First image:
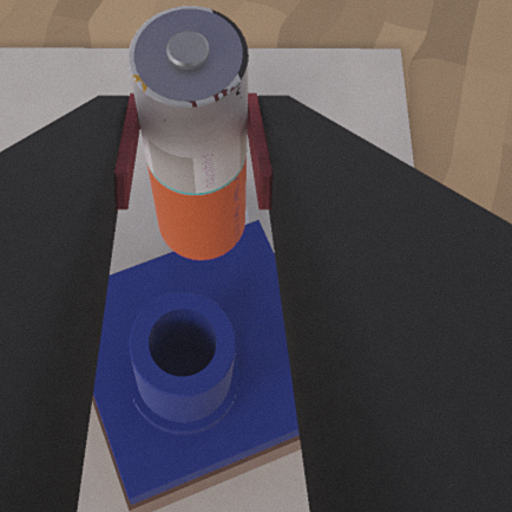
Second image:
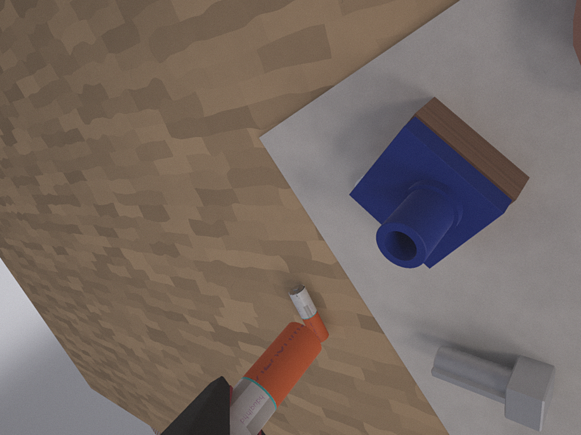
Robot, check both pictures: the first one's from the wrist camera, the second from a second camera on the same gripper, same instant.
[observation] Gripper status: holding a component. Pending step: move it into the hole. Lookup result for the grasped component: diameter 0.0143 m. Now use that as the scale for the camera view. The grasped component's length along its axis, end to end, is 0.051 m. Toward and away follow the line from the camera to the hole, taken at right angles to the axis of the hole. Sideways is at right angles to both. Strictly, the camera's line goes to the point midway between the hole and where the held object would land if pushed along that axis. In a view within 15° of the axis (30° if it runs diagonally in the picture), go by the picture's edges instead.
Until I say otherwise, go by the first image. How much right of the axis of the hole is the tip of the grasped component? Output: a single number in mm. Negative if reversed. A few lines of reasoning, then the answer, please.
Tip at (201, 219), hole at (182, 342)
Gap along the axis ≈ 61.5 mm
Pushed straight in, it lands at (199, 323)
Its miss has a component of 17.2 px right
Scale that way ≈ 4.55 px/mm
Offset = 17.2 / 4.55 = 3.8 mm
=> +3.8

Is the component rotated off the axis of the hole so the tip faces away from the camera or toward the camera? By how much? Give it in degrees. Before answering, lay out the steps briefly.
If it were straight, the component would be seen about 22° from end-on
It's seen about 23° from end-on
Its back end leans 23 - 22 = 1° away from the camera, so its tip points toward the camera
=> 1 degree toward

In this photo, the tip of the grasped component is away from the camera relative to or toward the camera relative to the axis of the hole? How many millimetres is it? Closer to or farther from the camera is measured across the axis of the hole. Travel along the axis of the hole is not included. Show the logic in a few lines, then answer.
The first image: tip at (201, 219), hole at (182, 342)
The second image: tip at (304, 336), hole at (400, 246)
Let g be the gap along the axis, d the offset away from the first image's camera, and s the offset to the right in the first image
s ≈ 3.8 mm
In the first image it looks 19.4 mm out along the axis: 0.25 g + 0.97 d - 0.03 s = 19.4
In the second image it looks 44.7 mm out along the axis: 0.7 g + 0.63 d - 0.32 s = 44.7
Solving: g = 61.8 mm, d = 4.2 mm
=> 4.2 mm away

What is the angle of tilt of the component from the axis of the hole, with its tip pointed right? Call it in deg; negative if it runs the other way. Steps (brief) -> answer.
Tip at (201, 219)
50 mm back along its center line: (188, 53)
If it were straight, that would be at (205, 60)
The difference has a component of 16.8 px left
At about 8.49 px/mm, that's 16.8 / 8.49 = 2.0 mm
Its back end leans asin(2.0 / 50) = 2° that way, so its tip points right
=> +2
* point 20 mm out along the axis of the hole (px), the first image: (181, 316)
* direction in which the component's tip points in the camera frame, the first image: [0.04, 0.48, 0.87]
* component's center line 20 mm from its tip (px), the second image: (268, 381)
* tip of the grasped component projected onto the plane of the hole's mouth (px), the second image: (388, 240)
